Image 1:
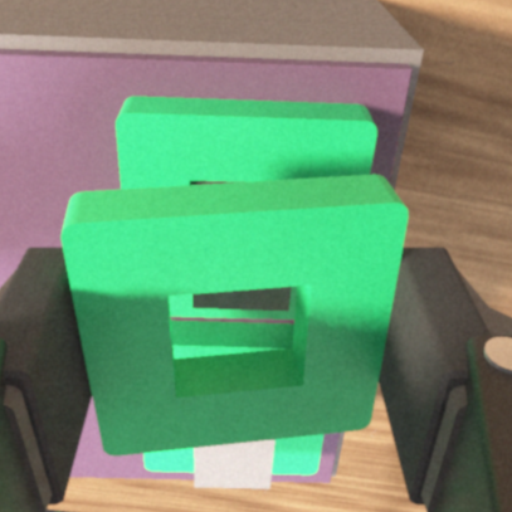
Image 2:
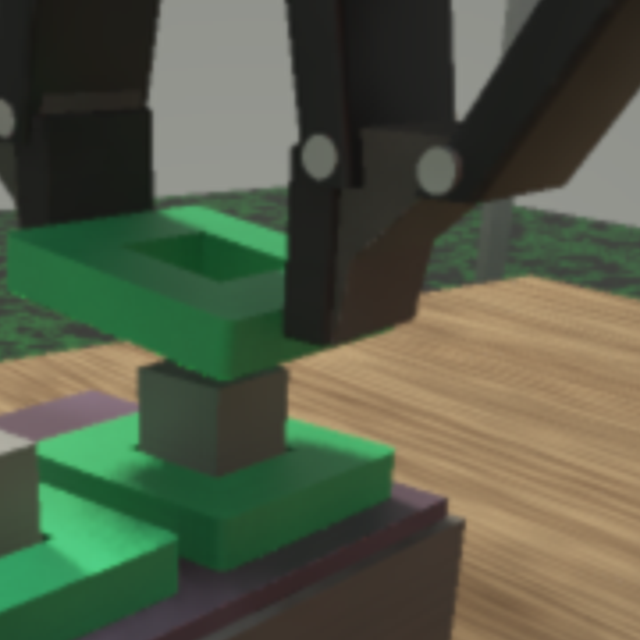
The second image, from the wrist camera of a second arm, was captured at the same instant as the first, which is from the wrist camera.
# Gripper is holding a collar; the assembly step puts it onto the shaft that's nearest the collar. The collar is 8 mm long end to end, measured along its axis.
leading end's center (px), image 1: (233, 307)
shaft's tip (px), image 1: (242, 270)
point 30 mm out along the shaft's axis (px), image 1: (243, 436)
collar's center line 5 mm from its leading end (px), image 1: (237, 331)
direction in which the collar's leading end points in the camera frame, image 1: [-0.12, -0.54, 0.83]
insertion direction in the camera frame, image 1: [0.00, -0.55, 0.84]
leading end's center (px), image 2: (205, 310)
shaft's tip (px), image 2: (213, 367)
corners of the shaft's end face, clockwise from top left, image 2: (137, 366), (210, 348), (289, 368), (218, 389)
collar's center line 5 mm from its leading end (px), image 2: (209, 274)
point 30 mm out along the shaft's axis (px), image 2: (217, 136)
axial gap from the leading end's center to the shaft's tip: 7.8 mm
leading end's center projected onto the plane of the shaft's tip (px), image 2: (204, 366)
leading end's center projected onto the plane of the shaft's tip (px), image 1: (234, 273)

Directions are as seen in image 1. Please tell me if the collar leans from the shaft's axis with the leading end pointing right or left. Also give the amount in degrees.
left, 7°

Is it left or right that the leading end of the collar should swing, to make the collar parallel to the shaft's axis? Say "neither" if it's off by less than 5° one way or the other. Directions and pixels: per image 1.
right

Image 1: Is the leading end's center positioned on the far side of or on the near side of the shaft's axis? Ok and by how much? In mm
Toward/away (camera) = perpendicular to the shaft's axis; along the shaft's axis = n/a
far side, 0.5 mm

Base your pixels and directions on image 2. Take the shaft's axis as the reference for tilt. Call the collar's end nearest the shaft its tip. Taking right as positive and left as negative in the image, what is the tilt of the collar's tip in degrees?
-6°

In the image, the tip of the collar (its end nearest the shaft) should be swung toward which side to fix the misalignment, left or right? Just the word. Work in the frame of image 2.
right
